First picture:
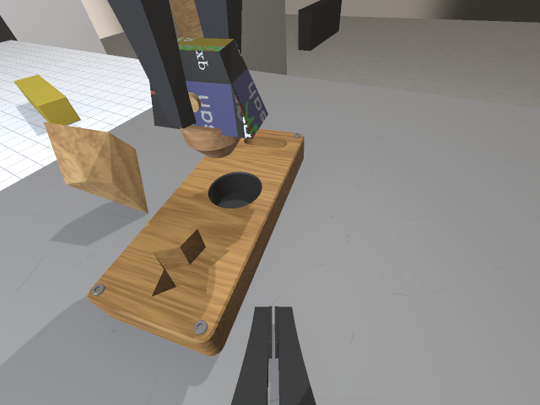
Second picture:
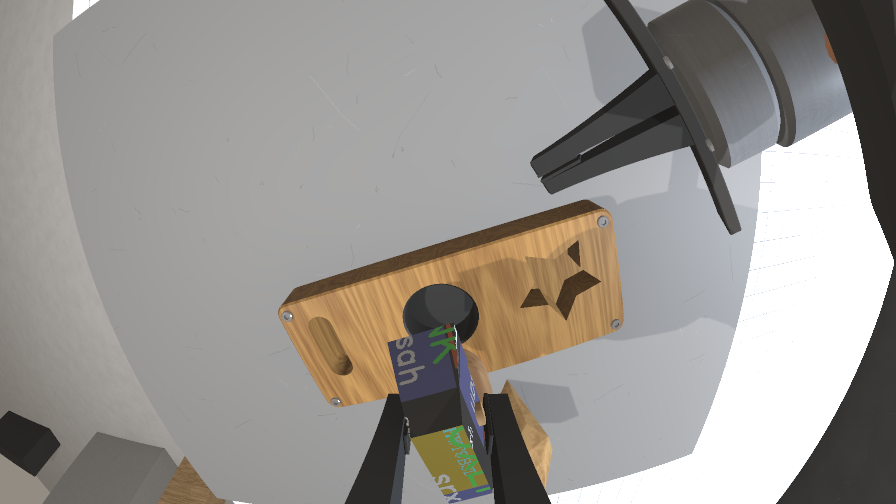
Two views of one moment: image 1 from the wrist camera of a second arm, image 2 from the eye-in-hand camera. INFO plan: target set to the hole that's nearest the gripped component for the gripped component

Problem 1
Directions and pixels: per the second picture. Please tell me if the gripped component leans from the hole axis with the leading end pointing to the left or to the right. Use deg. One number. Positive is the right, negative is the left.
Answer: -3
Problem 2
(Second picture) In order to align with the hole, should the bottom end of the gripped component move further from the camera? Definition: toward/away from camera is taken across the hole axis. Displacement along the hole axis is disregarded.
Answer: No
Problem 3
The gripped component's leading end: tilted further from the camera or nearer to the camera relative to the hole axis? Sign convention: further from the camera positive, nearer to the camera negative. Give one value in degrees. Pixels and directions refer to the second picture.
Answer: 1
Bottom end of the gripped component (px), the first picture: (219, 148)
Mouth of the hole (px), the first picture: (235, 188)
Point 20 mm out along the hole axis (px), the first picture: (229, 162)
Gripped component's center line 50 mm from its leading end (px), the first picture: (190, 47)
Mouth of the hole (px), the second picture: (440, 318)
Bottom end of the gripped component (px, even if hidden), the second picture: (442, 365)
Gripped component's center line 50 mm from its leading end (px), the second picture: (454, 465)
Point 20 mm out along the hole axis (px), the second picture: (441, 343)
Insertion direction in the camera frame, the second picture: [-0.04, -0.33, 0.94]
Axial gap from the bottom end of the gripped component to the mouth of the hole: 28 mm
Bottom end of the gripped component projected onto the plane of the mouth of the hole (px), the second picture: (440, 328)
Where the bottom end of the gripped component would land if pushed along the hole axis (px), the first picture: (228, 185)
